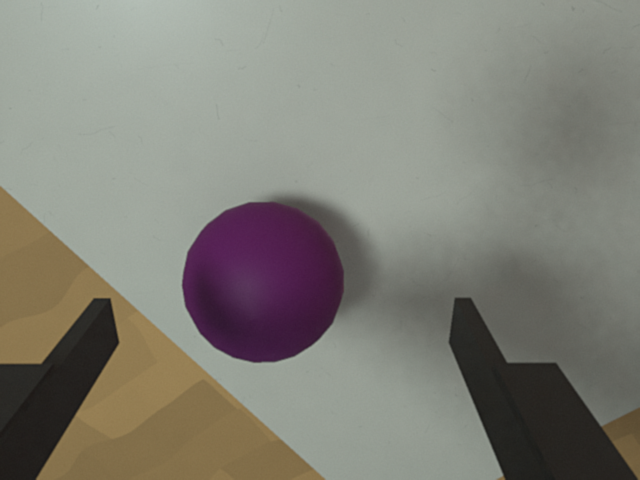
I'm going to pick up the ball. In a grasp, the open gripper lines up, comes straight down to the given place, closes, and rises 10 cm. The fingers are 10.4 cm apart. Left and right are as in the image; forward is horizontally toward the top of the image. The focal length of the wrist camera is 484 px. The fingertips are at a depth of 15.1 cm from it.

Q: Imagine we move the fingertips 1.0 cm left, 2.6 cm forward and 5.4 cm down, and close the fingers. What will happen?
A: The fingers miss it, and close on air.

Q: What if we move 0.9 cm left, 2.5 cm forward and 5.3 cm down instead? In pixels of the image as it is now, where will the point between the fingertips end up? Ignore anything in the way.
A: (268, 188)

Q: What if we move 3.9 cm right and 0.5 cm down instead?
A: (407, 308)
